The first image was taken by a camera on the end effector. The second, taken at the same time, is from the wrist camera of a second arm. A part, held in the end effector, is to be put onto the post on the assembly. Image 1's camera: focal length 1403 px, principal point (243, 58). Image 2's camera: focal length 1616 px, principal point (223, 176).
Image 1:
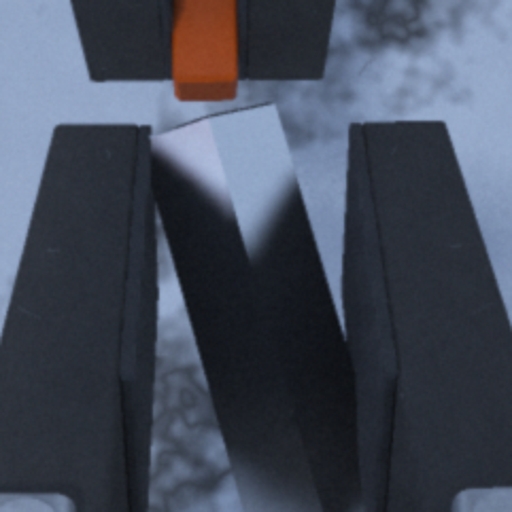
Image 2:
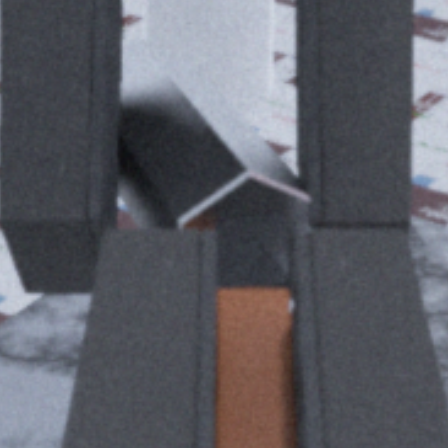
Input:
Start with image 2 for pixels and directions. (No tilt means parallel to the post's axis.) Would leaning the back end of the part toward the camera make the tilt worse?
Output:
No
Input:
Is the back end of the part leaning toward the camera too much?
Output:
No
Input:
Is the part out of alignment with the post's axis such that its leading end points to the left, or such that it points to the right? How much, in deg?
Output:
16.0 degrees right
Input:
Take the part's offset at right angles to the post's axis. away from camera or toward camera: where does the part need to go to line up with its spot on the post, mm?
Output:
away from camera, 3.3 mm
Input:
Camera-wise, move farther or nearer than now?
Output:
Farther
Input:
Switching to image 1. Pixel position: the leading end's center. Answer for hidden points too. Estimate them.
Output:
(205, 125)
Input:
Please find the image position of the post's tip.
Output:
(205, 91)
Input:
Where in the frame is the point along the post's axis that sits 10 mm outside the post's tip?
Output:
(205, 187)
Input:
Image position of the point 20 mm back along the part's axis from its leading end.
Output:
(264, 327)
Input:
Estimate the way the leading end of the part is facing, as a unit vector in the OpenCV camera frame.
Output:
[-0.28, -0.95, 0.15]
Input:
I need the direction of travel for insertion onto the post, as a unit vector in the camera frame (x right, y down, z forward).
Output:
[-0.01, -0.92, 0.39]
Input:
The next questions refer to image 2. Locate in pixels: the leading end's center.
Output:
(252, 251)
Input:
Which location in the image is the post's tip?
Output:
(252, 314)
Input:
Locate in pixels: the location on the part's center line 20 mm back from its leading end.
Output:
(195, 176)
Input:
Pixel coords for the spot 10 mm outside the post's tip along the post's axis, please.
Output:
(251, 246)
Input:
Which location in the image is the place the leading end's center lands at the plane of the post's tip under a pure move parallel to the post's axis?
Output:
(252, 284)
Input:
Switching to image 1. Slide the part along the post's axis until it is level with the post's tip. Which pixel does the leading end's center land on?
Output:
(205, 79)
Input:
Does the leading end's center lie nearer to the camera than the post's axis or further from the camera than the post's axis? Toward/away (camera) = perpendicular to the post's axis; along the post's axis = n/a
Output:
Nearer
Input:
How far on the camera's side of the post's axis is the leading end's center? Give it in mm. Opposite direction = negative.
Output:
3.3
